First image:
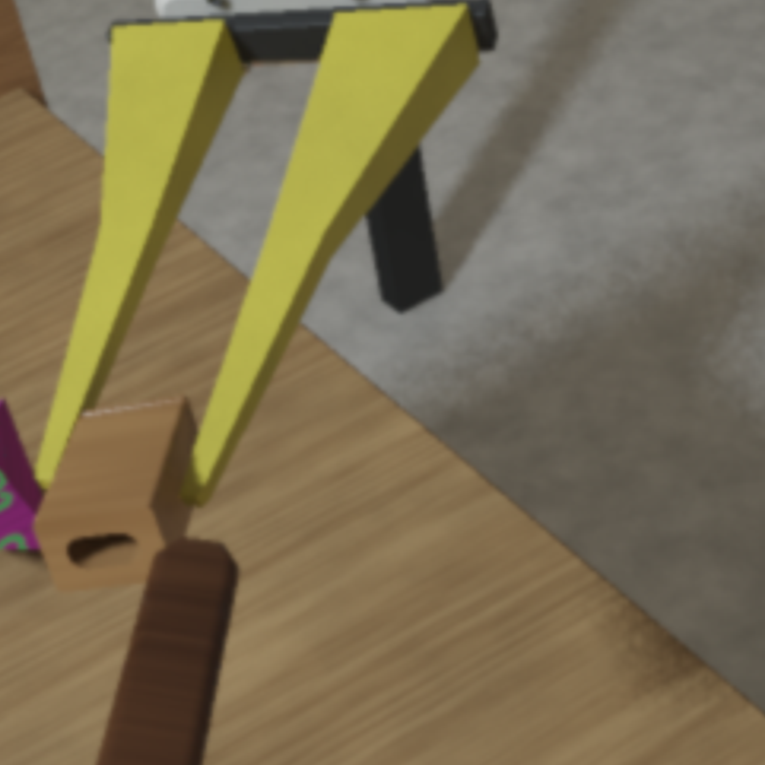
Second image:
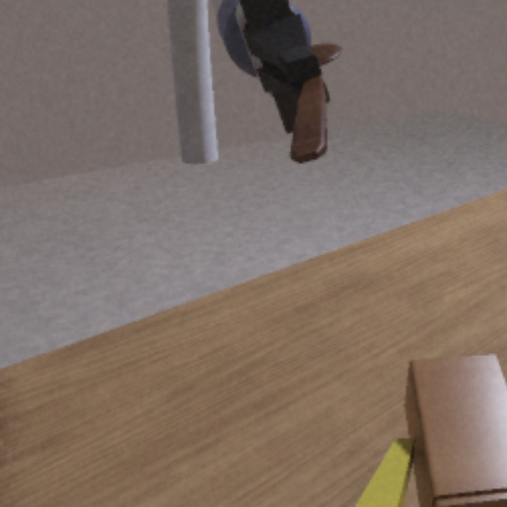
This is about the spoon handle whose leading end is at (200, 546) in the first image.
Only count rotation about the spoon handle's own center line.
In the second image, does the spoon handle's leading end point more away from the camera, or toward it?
Toward

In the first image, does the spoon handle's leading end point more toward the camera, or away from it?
Away
